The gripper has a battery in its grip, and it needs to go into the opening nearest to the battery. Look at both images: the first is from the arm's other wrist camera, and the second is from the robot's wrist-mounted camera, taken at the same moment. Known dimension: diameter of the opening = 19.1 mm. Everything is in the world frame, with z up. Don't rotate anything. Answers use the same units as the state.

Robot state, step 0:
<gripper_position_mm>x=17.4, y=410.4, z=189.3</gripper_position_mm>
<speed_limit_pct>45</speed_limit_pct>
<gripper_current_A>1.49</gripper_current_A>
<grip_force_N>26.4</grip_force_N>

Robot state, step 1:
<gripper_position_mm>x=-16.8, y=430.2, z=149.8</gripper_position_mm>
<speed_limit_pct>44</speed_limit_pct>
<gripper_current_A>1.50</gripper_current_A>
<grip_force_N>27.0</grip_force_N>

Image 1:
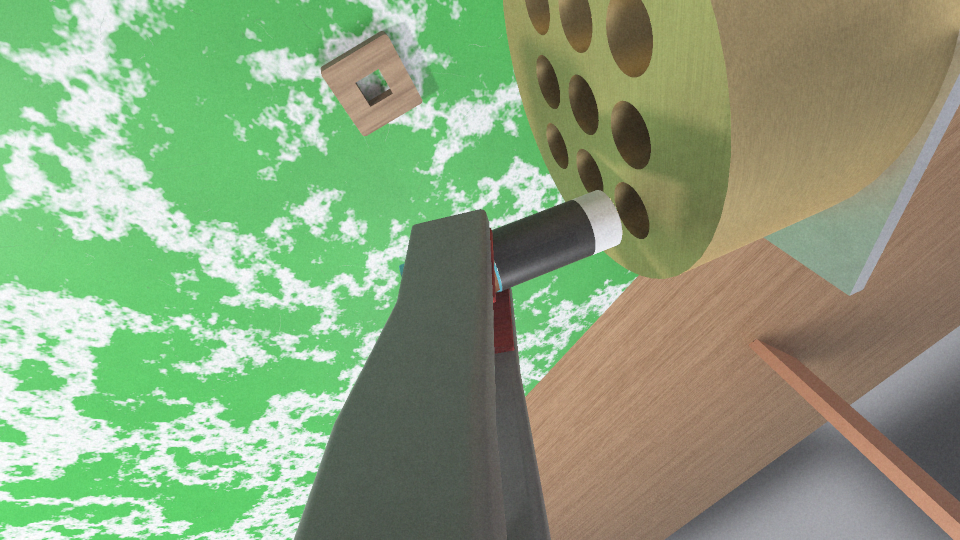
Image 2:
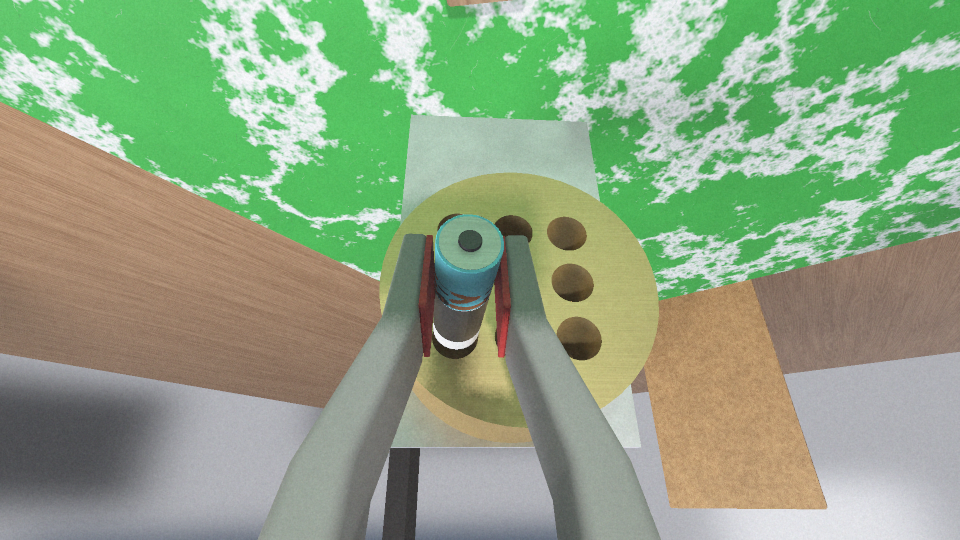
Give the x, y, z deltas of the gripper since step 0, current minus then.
x=-34.2, y=19.8, z=-39.5
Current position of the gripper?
x=-16.8, y=430.2, z=149.8
